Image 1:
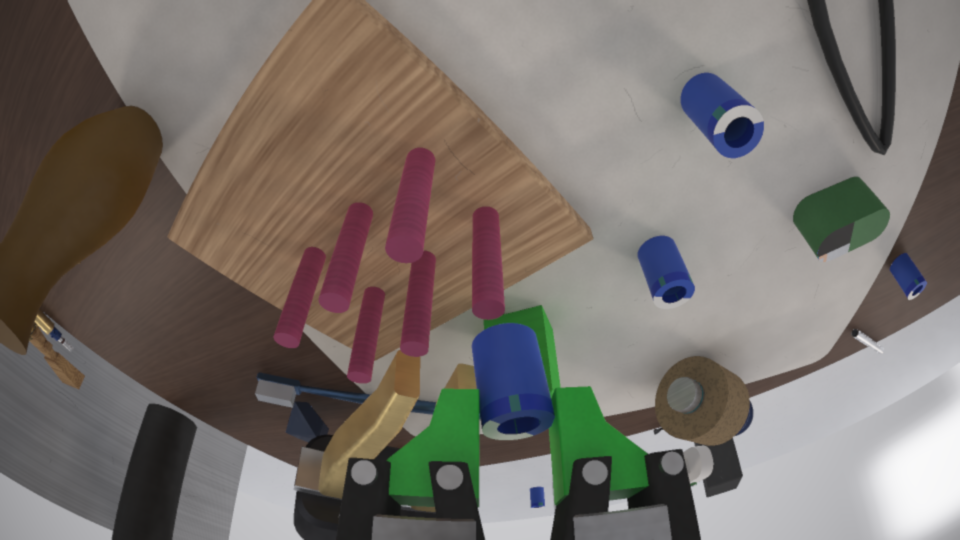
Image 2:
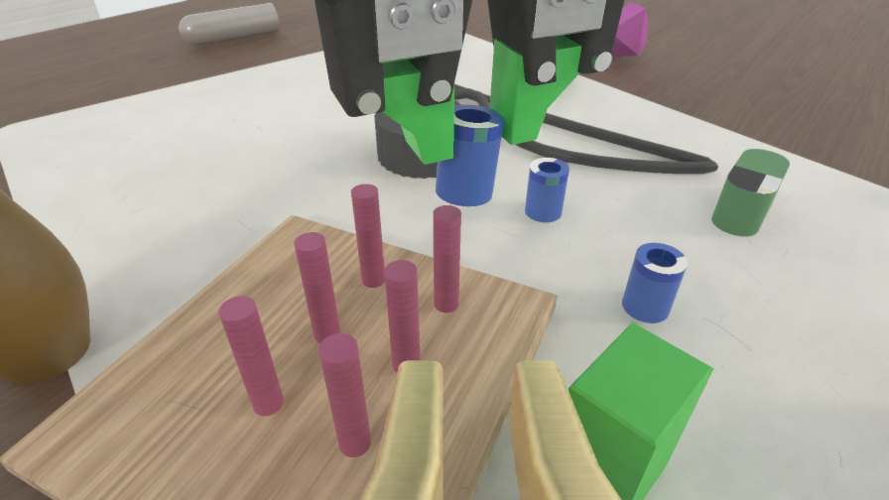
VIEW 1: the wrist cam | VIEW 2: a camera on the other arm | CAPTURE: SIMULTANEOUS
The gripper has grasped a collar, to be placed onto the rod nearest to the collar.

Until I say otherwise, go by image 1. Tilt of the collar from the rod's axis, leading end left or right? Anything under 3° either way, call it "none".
left

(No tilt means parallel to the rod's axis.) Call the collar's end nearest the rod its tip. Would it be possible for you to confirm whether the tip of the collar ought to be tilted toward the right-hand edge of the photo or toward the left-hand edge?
It ought to be tilted toward the right-hand edge.

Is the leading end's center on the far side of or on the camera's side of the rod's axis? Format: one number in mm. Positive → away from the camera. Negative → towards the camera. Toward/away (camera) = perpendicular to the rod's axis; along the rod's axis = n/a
3

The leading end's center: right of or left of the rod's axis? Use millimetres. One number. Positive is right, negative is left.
3

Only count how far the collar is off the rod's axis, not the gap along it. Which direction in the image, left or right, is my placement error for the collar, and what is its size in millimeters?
Right, 3 mm
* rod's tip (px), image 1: [488, 309]
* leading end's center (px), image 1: [504, 342]
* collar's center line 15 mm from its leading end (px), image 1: [514, 400]
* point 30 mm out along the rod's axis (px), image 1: [491, 430]
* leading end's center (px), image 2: [463, 192]
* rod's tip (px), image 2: [447, 213]
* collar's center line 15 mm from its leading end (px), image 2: [470, 139]
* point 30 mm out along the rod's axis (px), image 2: [448, 109]
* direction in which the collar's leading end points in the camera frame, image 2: [-0.08, 0.82, 0.56]
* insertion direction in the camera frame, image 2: [0.00, 0.79, 0.62]
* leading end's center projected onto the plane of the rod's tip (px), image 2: [463, 215]
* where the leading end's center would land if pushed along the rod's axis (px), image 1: [502, 317]

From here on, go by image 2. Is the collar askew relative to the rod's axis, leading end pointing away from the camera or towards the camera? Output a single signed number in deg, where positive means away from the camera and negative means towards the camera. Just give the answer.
-3.9

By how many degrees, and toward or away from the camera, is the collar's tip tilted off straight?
3.9 degrees, toward the camera.
